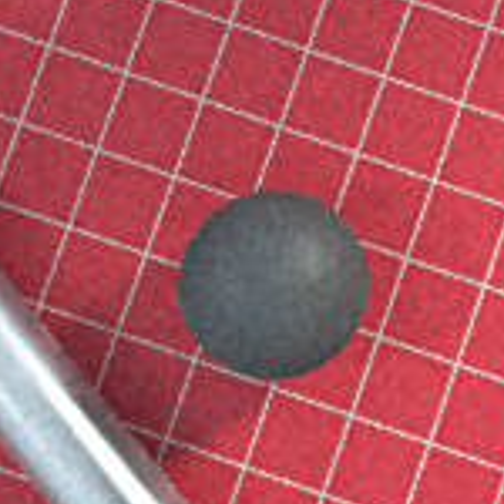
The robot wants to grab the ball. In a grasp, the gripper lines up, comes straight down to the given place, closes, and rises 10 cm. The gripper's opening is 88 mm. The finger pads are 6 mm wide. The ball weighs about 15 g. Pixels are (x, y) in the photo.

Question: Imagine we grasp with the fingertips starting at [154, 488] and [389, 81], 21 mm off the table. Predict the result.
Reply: It's held firmly, and lifts cleanly.
